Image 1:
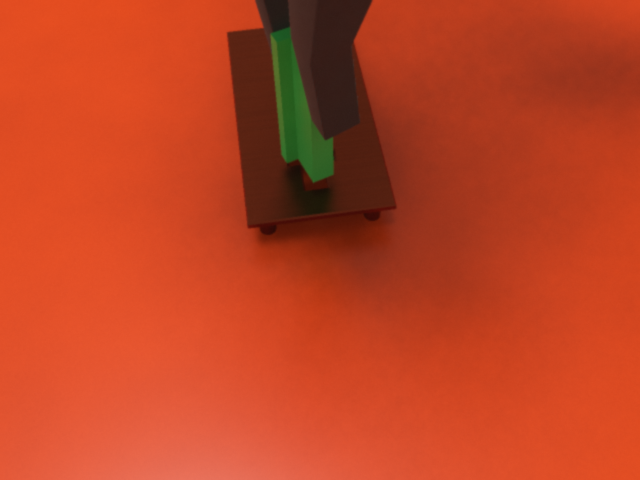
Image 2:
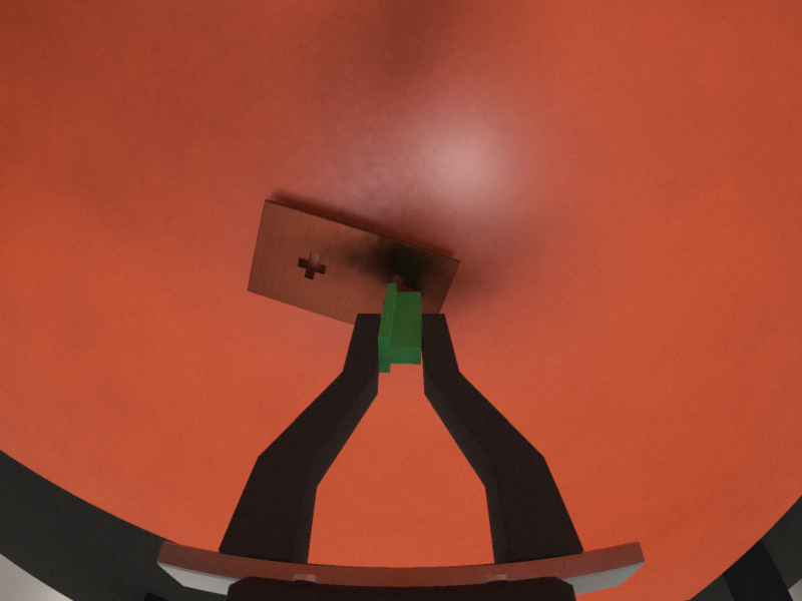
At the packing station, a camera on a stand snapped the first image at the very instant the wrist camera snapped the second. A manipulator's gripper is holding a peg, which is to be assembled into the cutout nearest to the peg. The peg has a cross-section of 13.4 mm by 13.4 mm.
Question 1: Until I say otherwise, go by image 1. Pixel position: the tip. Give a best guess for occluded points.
(312, 162)
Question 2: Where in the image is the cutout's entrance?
(313, 169)
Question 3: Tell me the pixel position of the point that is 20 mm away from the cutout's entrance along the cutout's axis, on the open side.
(311, 121)
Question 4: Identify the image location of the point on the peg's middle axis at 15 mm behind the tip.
(311, 125)
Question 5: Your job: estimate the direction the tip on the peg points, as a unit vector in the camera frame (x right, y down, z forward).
[0.02, 0.56, 0.83]
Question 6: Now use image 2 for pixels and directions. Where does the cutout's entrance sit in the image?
(404, 295)
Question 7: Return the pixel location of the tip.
(404, 298)
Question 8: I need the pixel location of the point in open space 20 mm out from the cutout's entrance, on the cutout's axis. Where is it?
(403, 317)
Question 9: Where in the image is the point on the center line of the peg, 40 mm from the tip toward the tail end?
(400, 350)
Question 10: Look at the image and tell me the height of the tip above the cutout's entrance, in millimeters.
3 mm
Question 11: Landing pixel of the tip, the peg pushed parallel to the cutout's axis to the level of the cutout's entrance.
(404, 295)
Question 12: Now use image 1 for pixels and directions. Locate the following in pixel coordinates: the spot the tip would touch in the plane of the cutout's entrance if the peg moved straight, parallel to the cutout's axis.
(313, 169)
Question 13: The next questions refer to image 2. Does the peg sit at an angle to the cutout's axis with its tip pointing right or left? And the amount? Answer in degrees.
0 degrees
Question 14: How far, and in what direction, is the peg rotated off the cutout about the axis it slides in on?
18 degrees counterclockwise
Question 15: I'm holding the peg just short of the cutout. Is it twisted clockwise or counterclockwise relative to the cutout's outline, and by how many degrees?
Counterclockwise, 18 degrees.
